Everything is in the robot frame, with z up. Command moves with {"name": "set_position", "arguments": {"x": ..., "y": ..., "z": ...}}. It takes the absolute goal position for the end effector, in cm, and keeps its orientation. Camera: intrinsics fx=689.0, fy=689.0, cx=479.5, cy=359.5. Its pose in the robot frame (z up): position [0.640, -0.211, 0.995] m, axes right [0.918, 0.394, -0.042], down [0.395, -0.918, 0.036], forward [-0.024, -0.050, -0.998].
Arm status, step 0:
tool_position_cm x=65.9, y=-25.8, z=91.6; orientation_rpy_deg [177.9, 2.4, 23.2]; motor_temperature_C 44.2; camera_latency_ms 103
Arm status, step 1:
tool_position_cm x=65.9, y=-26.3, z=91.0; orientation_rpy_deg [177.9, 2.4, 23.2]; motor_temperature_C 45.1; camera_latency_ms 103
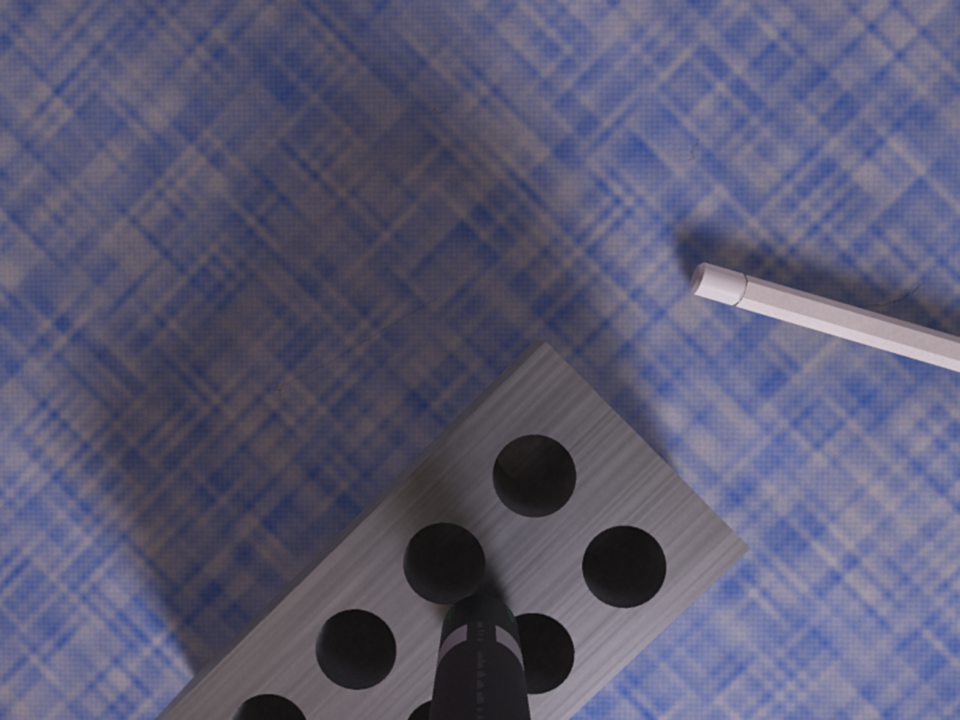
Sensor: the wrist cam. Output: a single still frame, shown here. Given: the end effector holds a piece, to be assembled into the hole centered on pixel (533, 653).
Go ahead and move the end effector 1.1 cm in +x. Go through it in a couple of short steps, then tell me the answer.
Now at x=65.9, y=-26.3, z=91.0
Move by x=1.1, y=0.0, z=0.0
x: 65.9 + 1.1 = 67.0
y: -26.3 + 0.0 = -26.3
z: 91.0 + 0.0 = 91.0
Final answer: {"name": "set_position", "arguments": {"x": 67.0, "y": -26.3, "z": 91.0}}
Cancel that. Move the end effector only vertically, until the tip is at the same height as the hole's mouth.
{"name": "set_position", "arguments": {"x": 65.9, "y": -26.3, "z": 90.8}}
